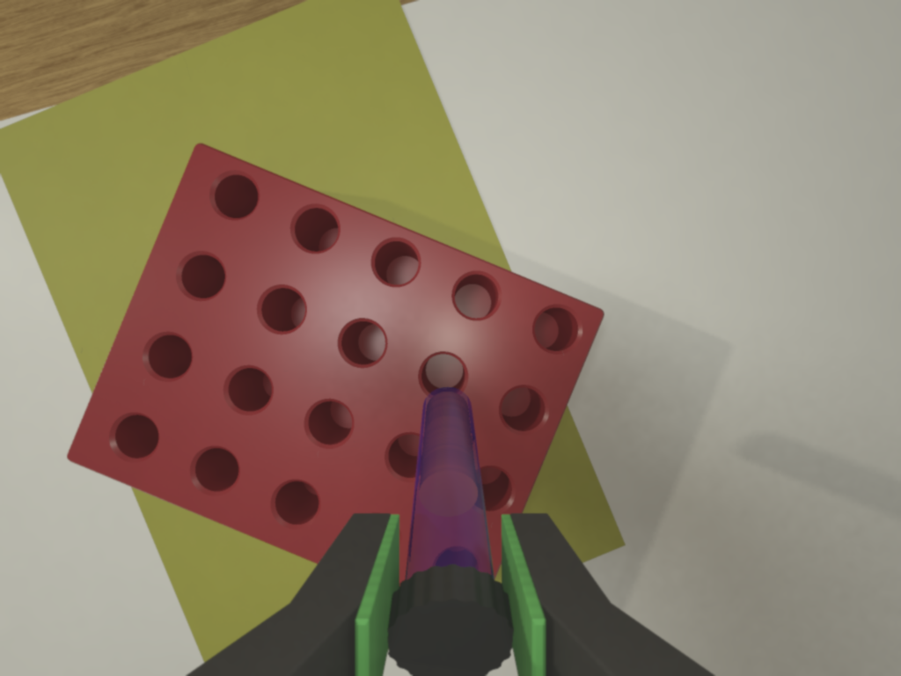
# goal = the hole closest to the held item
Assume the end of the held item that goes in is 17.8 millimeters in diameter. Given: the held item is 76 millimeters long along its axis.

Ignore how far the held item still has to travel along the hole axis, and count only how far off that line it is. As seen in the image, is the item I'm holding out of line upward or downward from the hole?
downward
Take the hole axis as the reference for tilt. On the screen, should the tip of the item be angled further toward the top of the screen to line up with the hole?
No
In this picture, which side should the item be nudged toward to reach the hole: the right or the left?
It should be nudged toward the left.
